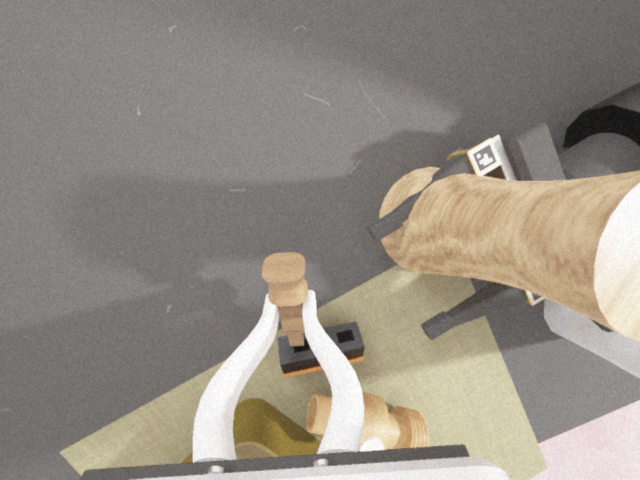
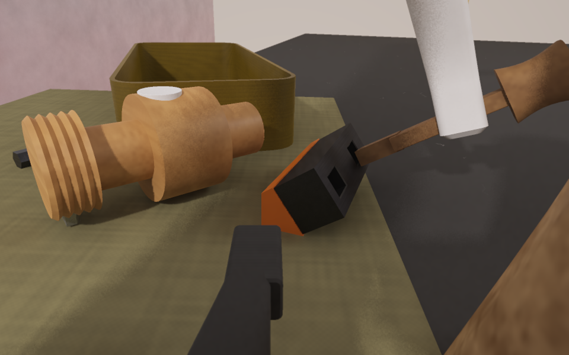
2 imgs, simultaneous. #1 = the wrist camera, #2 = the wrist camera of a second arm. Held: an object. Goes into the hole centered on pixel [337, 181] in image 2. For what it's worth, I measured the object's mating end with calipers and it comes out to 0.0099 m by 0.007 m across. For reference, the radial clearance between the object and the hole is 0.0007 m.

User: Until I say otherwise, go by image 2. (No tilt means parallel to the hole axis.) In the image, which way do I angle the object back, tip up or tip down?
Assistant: Tip down

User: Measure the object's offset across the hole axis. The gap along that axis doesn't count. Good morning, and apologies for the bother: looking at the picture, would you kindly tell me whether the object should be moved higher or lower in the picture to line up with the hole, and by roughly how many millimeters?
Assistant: Lower, by 4.9 mm

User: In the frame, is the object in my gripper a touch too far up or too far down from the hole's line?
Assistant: up

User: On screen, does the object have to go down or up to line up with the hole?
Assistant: Down

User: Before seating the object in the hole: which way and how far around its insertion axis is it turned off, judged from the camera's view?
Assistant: clockwise 8.9°

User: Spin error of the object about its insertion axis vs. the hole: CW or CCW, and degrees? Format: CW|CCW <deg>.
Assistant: CW 8.9

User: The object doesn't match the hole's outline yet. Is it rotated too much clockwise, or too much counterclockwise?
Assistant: It's rotated too much clockwise.

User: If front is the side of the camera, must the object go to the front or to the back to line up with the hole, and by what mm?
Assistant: To the front, 34.6 mm.
